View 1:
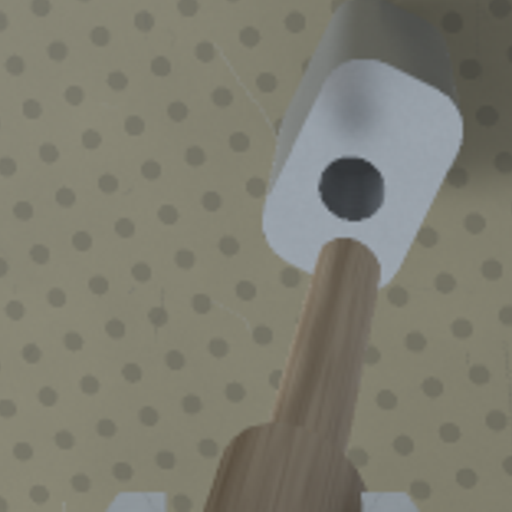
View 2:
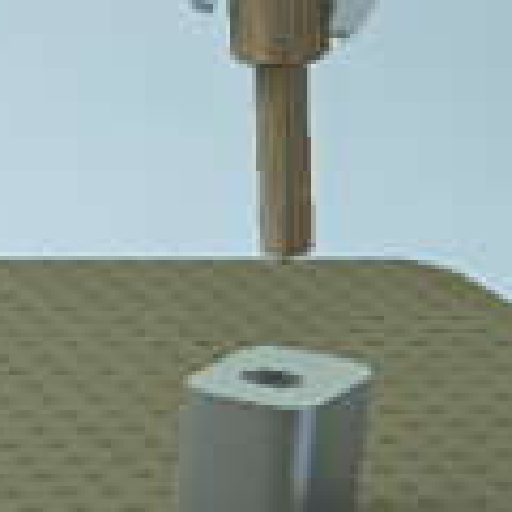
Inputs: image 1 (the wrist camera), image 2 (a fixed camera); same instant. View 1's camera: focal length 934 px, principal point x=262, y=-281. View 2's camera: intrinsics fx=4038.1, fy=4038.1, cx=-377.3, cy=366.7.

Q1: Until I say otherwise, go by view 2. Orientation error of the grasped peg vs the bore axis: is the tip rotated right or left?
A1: Right
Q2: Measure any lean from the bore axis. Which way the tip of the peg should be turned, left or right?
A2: It should be turned to the left.
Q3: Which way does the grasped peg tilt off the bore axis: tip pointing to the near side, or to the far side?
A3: Far side
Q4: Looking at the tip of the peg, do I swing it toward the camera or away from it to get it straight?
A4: Toward
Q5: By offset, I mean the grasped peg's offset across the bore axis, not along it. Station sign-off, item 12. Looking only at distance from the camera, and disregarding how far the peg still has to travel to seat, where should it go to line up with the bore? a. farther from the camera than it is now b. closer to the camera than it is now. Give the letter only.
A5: b
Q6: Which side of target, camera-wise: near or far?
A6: Far.
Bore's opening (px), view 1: x=352, y=188
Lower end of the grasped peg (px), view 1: x=348, y=268
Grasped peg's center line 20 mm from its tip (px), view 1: x=314, y=407
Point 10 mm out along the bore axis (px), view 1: x=350, y=232
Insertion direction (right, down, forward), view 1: [0.12, -0.06, 0.99]
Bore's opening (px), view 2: x=272, y=378
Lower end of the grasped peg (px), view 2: x=286, y=249
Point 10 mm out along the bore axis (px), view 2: x=280, y=312
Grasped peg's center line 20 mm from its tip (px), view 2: x=282, y=115
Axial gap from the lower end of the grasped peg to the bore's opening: 19.1 mm
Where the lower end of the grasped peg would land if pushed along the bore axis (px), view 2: x=272, y=376
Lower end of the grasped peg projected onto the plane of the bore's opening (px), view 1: x=352, y=180
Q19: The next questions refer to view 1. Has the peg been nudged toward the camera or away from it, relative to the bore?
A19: Toward it
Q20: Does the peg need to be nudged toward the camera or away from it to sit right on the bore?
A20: Away from it
